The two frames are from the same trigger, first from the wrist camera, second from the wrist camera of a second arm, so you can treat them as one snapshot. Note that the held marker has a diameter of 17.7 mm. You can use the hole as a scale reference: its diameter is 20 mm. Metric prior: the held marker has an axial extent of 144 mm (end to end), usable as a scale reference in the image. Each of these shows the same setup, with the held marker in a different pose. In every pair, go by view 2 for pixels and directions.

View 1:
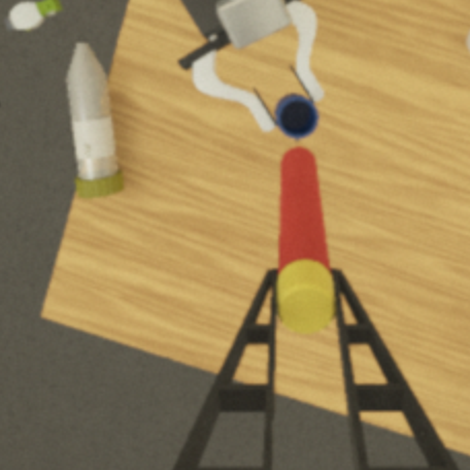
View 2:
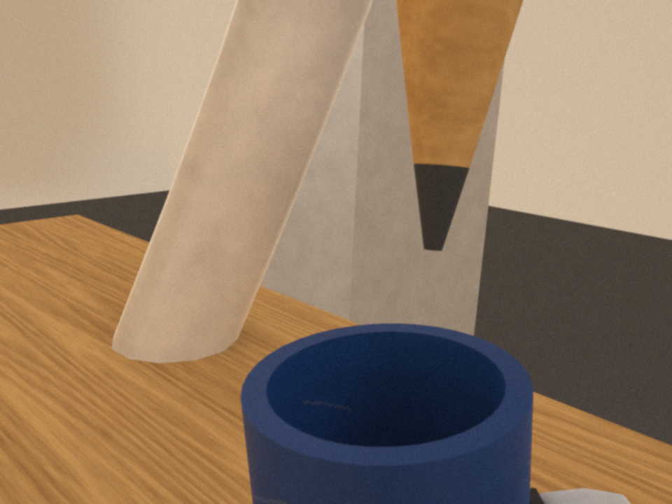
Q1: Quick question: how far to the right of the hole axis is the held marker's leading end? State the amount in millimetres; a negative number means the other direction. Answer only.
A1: 4.7

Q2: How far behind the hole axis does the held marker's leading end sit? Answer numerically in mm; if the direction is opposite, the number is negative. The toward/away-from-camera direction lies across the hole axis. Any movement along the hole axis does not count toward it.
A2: 10.6

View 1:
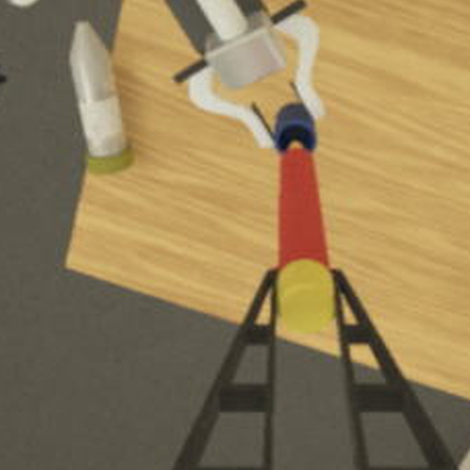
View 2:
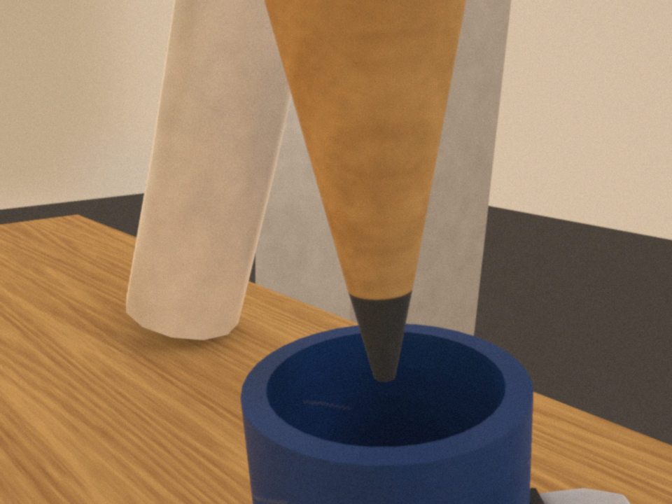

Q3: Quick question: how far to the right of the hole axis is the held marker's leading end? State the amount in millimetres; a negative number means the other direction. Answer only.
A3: 0.1

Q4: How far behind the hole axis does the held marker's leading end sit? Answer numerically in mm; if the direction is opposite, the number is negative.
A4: 0.0
